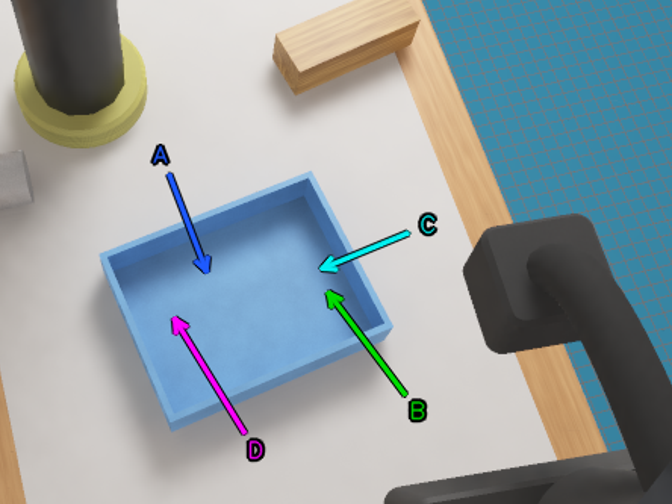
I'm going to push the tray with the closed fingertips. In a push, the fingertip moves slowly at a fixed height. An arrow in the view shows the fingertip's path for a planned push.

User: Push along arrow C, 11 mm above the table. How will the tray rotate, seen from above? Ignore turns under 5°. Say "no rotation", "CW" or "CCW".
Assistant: no rotation
